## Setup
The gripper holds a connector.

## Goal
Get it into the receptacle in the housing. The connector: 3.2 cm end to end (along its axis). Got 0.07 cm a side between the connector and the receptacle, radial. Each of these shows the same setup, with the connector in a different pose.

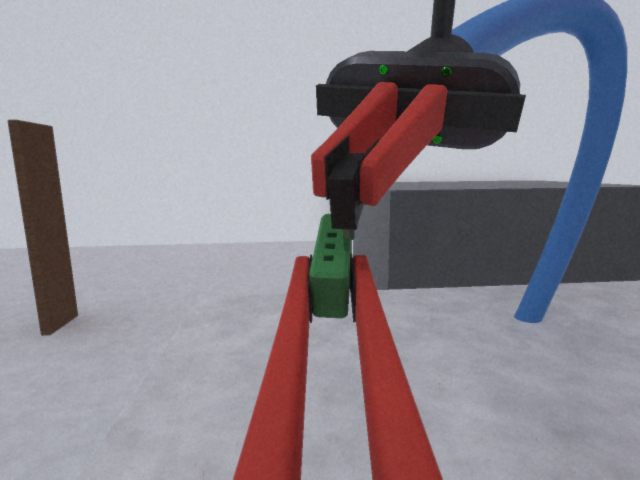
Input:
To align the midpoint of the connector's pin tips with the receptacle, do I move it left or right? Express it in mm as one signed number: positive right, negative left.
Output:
-8
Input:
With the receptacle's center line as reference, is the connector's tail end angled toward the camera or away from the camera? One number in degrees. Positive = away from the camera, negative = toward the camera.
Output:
2
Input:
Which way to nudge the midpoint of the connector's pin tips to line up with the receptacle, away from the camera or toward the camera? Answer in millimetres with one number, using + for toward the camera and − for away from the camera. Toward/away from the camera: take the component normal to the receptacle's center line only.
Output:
4
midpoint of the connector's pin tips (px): (351, 238)
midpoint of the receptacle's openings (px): (330, 245)
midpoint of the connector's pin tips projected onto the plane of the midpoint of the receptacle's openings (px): (351, 238)

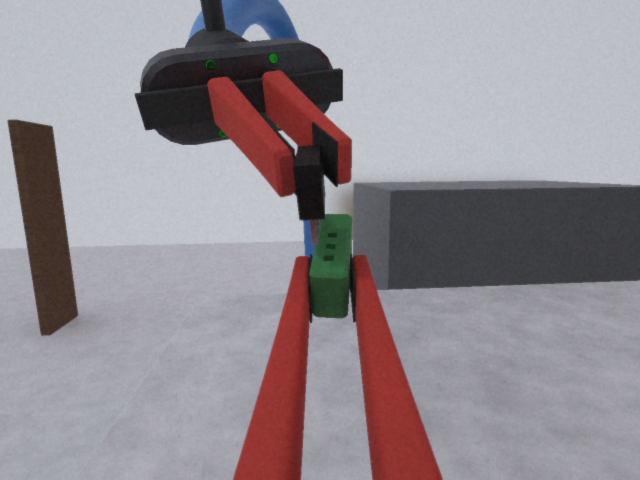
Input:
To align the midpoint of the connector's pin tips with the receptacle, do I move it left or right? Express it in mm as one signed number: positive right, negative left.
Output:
6
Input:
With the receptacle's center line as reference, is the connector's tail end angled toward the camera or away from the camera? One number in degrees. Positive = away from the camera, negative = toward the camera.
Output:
6
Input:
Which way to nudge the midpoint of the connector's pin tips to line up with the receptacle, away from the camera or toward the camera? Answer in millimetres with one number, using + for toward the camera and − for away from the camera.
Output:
1
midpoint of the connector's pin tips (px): (316, 233)
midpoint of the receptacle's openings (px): (330, 245)
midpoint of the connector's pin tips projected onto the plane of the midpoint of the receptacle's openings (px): (316, 244)

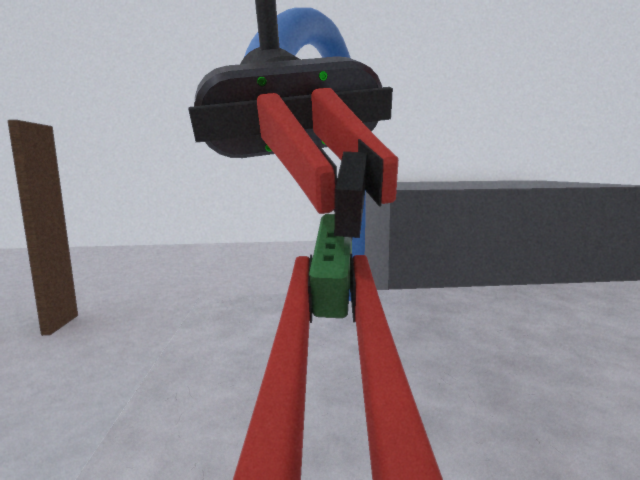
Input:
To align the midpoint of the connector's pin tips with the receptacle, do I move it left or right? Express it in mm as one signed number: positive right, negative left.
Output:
-7
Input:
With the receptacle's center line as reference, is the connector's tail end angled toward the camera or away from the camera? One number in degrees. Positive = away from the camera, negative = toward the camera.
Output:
-7
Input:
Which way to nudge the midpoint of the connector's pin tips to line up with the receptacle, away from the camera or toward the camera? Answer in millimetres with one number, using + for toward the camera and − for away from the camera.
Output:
0
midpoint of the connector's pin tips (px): (349, 239)
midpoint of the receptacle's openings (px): (330, 245)
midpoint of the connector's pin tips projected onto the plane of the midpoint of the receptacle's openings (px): (349, 244)

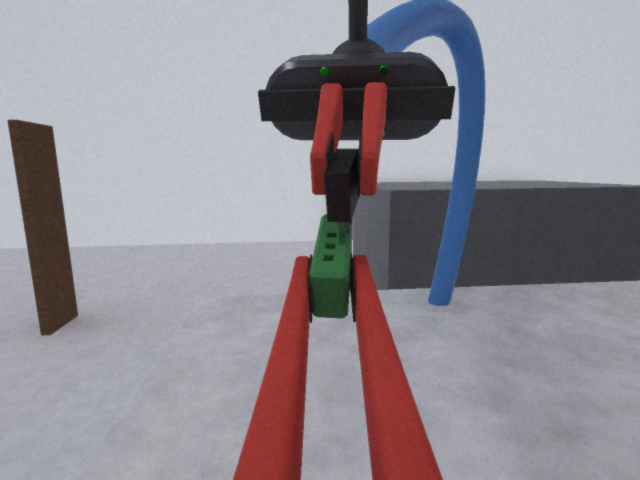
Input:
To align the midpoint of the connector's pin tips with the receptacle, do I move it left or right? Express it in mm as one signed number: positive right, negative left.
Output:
-6
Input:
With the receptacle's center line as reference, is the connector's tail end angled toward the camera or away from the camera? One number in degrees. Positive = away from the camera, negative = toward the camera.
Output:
2
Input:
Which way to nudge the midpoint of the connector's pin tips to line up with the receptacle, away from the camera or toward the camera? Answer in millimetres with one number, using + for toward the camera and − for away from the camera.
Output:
9
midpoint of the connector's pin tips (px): (346, 231)
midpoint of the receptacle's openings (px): (330, 245)
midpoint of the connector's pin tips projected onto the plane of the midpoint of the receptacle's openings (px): (346, 232)

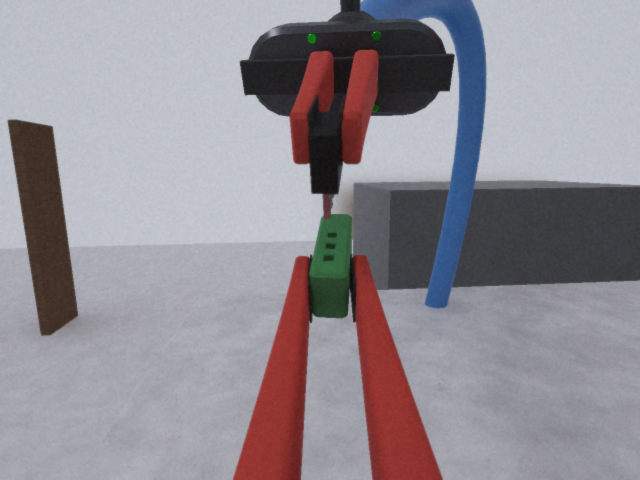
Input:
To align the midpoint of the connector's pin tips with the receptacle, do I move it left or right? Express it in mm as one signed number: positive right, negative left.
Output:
0
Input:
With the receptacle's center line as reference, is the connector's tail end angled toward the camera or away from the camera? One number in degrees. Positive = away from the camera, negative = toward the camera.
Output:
0
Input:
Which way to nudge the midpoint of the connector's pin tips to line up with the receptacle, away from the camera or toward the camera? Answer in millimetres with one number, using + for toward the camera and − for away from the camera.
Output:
0
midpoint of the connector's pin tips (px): (329, 206)
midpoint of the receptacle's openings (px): (330, 245)
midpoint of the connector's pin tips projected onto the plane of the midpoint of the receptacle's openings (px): (330, 245)

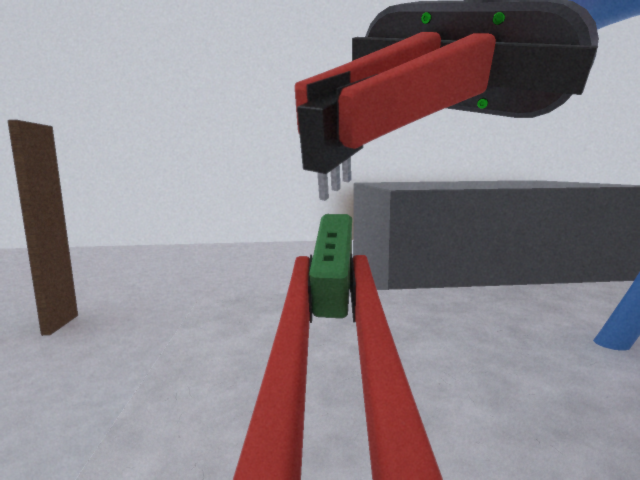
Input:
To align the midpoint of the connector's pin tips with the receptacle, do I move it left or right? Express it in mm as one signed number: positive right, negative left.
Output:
-3
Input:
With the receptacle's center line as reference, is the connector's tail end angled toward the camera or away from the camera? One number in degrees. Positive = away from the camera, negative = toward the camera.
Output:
1
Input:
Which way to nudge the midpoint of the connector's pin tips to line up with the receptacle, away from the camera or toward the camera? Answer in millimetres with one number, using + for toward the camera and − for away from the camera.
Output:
-2
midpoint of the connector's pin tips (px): (336, 189)
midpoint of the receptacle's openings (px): (330, 245)
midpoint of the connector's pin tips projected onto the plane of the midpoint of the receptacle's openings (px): (337, 248)

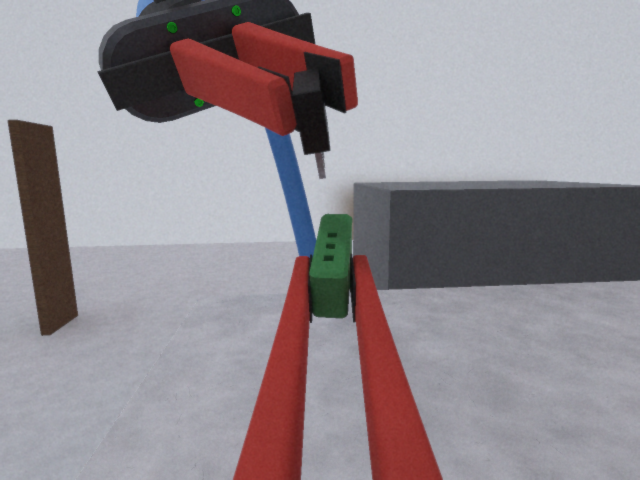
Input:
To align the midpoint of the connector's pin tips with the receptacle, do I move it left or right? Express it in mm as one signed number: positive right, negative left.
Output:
2
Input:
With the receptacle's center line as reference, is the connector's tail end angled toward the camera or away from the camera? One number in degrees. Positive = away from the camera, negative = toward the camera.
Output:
-4
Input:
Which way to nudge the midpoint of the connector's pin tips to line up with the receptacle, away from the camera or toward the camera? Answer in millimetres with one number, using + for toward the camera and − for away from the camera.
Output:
10
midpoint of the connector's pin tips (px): (322, 166)
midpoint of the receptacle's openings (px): (330, 245)
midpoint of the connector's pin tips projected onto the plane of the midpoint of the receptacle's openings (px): (324, 232)

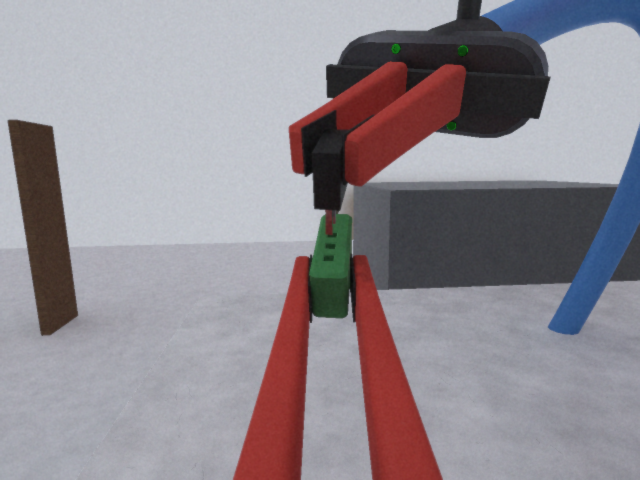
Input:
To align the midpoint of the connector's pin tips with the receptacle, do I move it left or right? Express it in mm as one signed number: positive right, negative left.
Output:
-1
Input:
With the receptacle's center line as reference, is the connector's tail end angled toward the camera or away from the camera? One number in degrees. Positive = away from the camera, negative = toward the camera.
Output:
2
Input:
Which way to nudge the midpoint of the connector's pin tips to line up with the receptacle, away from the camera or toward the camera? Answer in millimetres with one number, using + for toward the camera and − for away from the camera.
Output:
-2
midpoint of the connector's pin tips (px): (332, 222)
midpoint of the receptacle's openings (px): (330, 245)
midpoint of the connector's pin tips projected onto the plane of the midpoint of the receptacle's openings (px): (333, 247)
